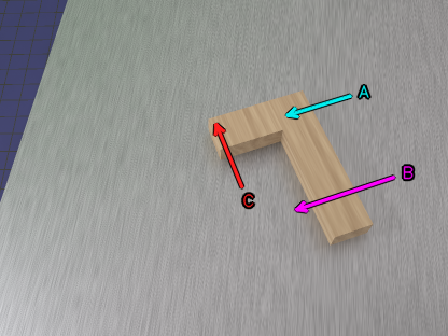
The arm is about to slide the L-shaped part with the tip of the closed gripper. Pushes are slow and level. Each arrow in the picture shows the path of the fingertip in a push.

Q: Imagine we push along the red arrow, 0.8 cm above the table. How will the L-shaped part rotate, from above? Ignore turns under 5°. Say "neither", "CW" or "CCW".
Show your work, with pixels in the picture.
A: The push goes from (241, 186) to (216, 124).
In the picture, it goes mostly up.
The center of mass is at (293, 153).
The push's line passes left of the center of mass.
Pushing up, left of the center of mass, turns it clockwise.
Answer: CW
